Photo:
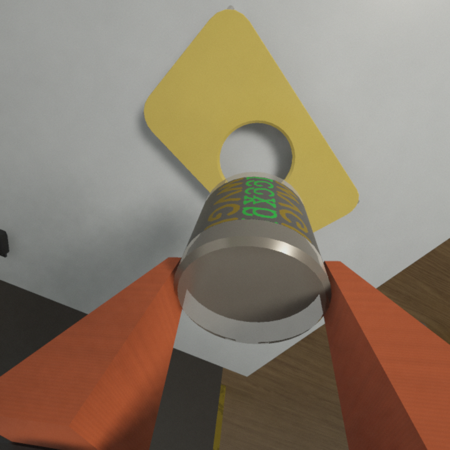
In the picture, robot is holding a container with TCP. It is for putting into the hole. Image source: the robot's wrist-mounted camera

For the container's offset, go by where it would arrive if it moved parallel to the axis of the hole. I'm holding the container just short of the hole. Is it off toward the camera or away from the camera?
It's off away from the camera.

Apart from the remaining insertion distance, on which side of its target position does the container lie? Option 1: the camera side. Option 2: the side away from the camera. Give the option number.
2
